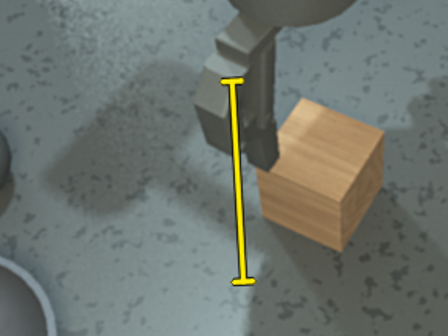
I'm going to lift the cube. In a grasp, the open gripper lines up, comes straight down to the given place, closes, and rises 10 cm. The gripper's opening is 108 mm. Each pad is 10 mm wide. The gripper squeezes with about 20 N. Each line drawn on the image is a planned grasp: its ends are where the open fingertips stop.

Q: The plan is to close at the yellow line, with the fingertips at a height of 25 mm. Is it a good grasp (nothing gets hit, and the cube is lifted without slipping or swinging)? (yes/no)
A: no
